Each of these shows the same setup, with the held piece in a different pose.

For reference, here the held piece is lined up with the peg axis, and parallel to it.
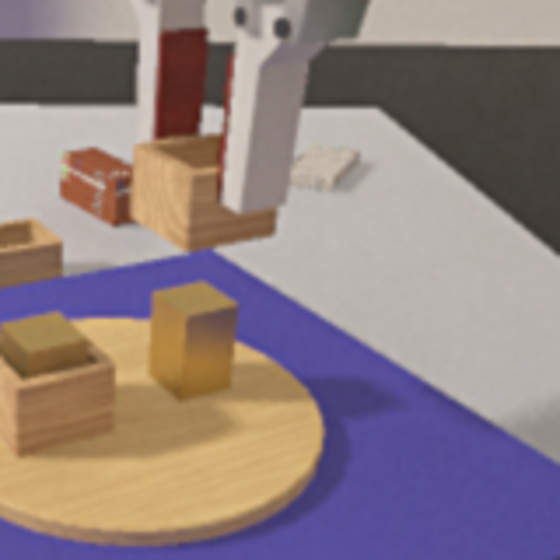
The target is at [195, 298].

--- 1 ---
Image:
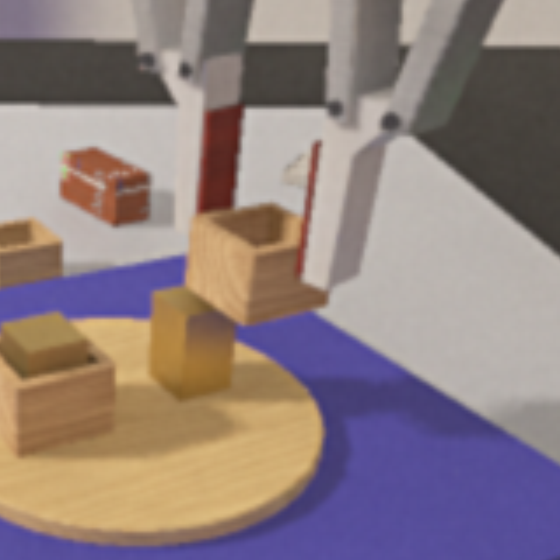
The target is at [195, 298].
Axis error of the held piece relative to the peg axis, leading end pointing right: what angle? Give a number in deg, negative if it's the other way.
-1
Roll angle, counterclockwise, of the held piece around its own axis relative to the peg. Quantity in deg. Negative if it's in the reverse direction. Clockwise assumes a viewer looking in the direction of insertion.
1
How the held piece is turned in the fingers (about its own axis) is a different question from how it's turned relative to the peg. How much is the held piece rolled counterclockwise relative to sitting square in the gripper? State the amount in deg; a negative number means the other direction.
-13
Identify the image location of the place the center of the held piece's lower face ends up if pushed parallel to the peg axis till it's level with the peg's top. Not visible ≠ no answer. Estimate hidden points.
[254, 301]

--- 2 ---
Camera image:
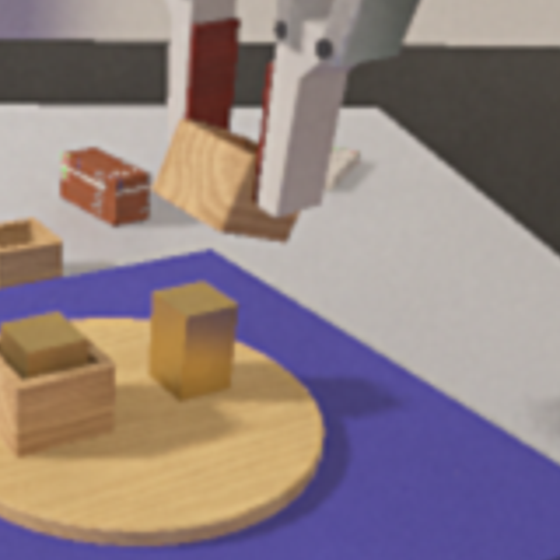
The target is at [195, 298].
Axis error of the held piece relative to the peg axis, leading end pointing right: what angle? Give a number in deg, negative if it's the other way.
-18
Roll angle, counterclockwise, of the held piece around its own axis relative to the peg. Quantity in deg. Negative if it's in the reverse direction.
9
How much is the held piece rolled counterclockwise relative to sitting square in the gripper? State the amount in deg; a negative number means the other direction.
8
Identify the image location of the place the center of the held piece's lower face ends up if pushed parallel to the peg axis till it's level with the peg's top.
[212, 293]

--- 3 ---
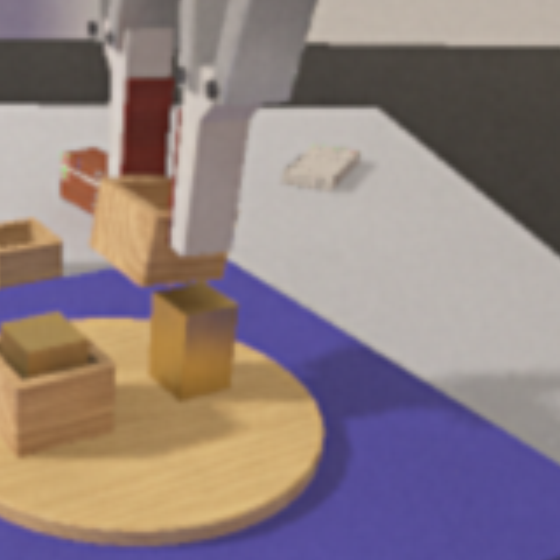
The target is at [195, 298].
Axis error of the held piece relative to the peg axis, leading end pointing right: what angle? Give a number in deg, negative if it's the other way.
-8
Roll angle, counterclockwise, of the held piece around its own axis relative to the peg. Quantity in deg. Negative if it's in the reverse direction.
3
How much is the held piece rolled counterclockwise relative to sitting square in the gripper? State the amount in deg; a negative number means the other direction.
10
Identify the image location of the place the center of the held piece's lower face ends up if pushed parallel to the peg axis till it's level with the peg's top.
[153, 280]

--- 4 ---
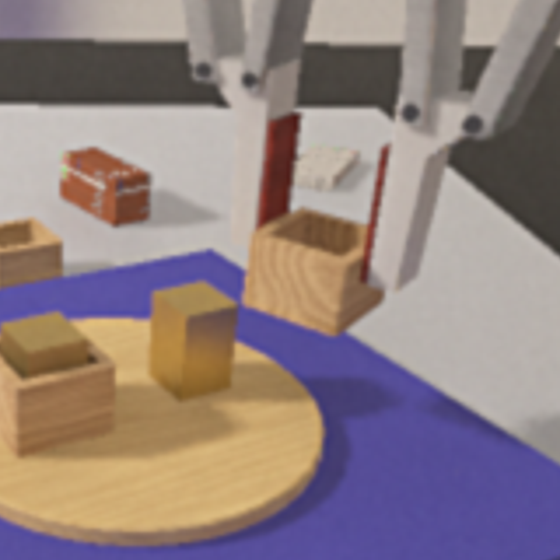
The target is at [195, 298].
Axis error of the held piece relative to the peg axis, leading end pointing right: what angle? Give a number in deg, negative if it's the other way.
0
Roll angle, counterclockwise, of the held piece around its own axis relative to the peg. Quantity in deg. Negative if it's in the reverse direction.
22
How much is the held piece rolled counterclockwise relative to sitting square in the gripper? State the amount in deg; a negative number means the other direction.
0
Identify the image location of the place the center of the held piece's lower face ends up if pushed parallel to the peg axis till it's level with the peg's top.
[312, 308]

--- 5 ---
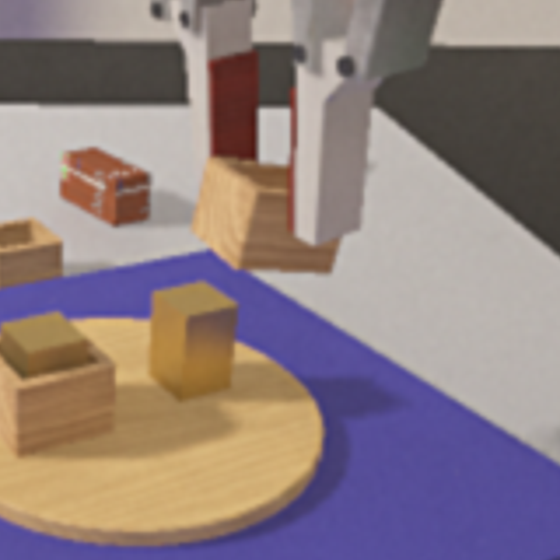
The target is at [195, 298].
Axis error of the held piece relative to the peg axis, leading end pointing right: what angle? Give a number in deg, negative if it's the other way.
-8
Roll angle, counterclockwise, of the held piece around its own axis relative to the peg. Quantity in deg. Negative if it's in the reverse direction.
-9
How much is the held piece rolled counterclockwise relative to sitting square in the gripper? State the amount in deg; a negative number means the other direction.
-9
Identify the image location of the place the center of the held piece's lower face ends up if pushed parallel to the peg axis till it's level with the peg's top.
[252, 310]
